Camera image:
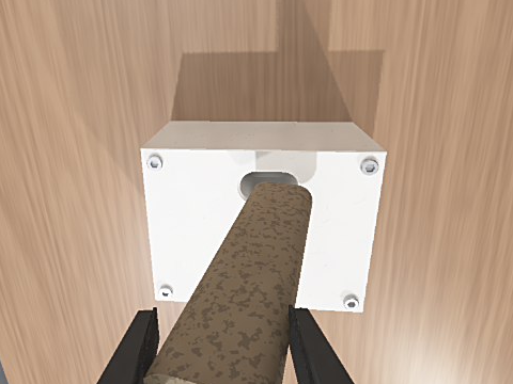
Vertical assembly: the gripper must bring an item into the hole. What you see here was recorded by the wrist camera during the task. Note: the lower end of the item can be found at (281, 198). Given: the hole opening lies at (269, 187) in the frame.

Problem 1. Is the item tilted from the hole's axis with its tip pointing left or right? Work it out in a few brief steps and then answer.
Tip at (281, 198)
50 mm back along its center line: (247, 291)
If it were straight, that would be at (295, 296)
The difference has a component of 47.6 px left
At about 4.62 px/mm, that's 47.6 / 4.62 = 10.3 mm
Its tail end leans asin(10.3 / 50) = 12° that way, so its tip points right
Answer: Right
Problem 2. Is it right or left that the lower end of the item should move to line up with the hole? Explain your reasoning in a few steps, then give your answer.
Tip at (281, 198), hole at (269, 187)
Gap along the axis ≈ 9.3 mm
Pushed straight in, it lands at (279, 187)
Its miss has a component of 10.8 px right
Scale that way ≈ 2.7 px/mm
Offset = 10.8 / 2.7 = 4.0 mm
Answer: Left
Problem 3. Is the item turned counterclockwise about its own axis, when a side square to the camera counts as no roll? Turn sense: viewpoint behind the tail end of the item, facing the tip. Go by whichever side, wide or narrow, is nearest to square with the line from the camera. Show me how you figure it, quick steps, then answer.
Across its tip, its midline runs from (251, 194) to (312, 201)
Square to the camera, that would run from (253, 187) to (310, 209)
So it's rolled about 16° counterclockwise
Answer: Yes
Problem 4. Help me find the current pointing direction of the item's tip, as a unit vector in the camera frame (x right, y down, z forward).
[0.31, -0.33, 0.89]
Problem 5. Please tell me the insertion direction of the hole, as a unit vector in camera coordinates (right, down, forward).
[0.10, -0.34, 0.94]
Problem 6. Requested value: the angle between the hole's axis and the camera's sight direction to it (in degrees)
23 degrees
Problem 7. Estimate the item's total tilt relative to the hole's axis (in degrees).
12 degrees
